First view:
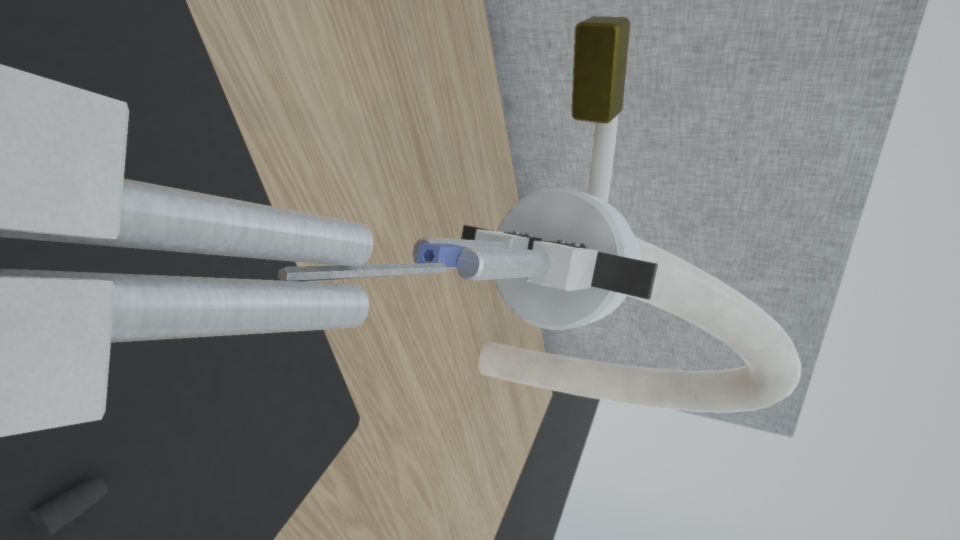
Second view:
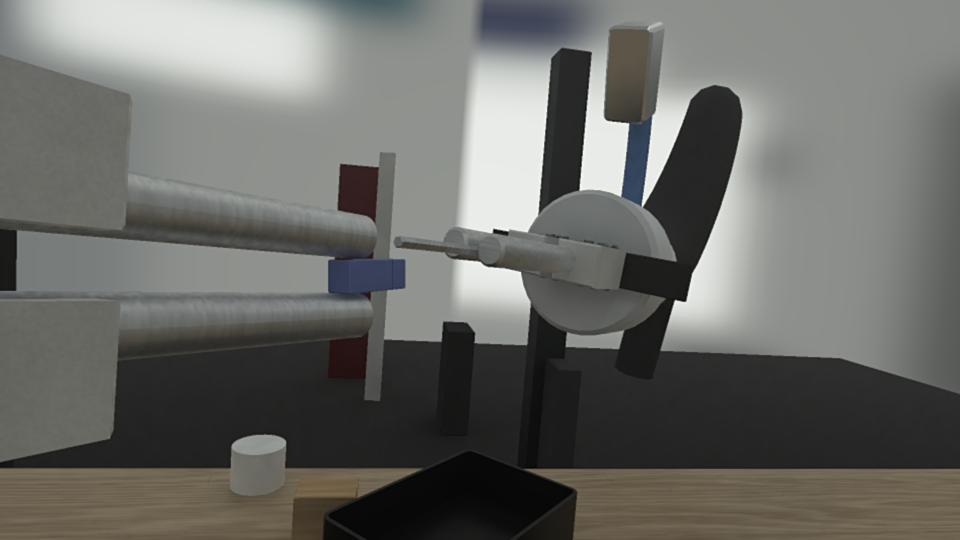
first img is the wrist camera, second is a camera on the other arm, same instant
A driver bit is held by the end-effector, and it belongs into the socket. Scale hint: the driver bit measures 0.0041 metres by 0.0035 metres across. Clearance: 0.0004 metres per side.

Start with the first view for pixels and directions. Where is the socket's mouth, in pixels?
x=428, y=255
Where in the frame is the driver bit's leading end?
x=442, y=268
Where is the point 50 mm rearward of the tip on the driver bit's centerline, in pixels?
x=345, y=272
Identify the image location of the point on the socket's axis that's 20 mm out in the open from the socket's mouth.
x=398, y=256
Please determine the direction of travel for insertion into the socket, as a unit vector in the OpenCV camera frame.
[0.43, -0.03, 0.90]
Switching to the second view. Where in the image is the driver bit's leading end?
x=397, y=241
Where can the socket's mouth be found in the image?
x=394, y=273
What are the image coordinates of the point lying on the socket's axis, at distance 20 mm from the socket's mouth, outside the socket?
x=431, y=271
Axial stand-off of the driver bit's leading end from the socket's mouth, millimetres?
4.9 mm
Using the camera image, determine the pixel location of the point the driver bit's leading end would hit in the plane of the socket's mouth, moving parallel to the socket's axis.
x=387, y=241
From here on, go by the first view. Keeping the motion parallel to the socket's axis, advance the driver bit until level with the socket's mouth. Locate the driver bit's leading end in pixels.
x=449, y=267
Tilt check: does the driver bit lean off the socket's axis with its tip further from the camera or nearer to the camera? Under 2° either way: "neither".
nearer
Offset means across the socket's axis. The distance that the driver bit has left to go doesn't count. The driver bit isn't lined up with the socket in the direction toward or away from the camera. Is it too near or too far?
Too near
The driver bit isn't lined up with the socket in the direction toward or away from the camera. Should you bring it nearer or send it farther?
Farther
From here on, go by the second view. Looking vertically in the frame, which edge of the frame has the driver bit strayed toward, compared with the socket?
The top edge
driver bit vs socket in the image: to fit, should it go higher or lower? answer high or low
low
